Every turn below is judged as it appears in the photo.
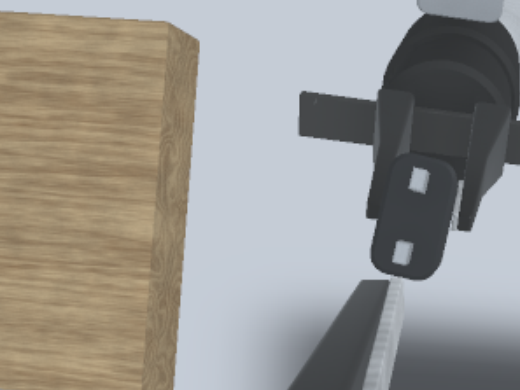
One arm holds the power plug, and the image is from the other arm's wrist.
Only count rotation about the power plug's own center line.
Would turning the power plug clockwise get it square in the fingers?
No

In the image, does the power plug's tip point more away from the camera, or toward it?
Toward

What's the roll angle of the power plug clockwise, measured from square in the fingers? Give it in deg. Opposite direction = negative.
+6
